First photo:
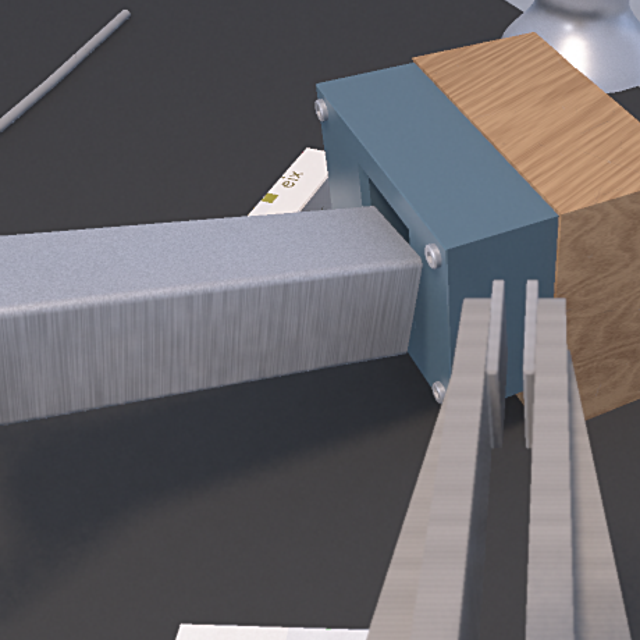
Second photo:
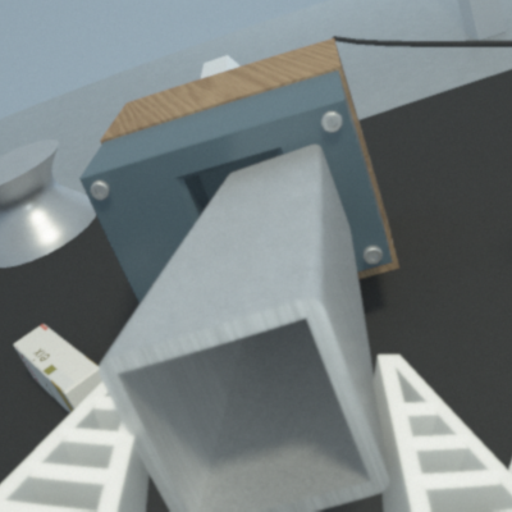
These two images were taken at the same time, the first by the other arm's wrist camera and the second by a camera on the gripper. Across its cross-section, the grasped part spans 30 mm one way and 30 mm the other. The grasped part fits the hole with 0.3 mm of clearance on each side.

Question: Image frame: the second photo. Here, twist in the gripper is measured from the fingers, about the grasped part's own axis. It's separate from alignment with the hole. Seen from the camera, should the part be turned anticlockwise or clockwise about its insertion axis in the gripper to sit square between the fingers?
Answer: Clockwise
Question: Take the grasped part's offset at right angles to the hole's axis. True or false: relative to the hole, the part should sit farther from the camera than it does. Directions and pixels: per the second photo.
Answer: True
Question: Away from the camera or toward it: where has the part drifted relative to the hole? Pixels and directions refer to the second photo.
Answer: Toward it
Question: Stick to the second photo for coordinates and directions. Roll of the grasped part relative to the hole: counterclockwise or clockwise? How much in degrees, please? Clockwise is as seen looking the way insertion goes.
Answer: Counterclockwise, 3°
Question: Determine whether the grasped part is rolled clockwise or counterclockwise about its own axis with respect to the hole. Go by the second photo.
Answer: Counterclockwise
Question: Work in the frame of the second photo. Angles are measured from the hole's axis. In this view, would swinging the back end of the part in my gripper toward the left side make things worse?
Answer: Yes
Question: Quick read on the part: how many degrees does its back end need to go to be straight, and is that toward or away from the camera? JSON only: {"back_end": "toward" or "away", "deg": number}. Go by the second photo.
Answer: {"back_end": "away", "deg": 14}
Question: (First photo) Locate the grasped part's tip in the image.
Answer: (388, 279)
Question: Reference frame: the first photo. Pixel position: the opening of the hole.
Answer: (386, 245)
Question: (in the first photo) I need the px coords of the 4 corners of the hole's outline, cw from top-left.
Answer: (360, 171), (406, 231), (412, 319), (369, 258)
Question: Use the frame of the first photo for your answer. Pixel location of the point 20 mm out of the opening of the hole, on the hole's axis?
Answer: (317, 266)
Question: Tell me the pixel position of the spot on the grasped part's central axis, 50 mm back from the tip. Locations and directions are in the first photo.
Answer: (198, 304)
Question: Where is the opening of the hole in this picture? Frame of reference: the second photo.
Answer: (245, 211)
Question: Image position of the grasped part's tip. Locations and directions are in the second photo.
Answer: (289, 205)
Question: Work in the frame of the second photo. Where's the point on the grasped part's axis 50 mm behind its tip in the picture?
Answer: (279, 253)
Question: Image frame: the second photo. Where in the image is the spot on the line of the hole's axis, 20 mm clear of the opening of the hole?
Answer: (240, 243)
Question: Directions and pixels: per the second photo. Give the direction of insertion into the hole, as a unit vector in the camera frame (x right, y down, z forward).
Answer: [-0.01, -0.40, 0.92]
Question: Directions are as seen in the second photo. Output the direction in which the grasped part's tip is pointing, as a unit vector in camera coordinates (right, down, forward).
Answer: [0.02, -0.17, 0.98]
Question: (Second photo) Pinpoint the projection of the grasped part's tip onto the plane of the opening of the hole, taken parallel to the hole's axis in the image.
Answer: (289, 196)
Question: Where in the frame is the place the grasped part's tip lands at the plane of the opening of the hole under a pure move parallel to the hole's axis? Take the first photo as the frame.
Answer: (408, 273)
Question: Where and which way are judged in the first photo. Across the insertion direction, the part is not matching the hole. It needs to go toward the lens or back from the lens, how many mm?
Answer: Back from the lens, 12 mm.
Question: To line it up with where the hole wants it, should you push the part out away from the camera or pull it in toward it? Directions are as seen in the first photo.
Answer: Push out
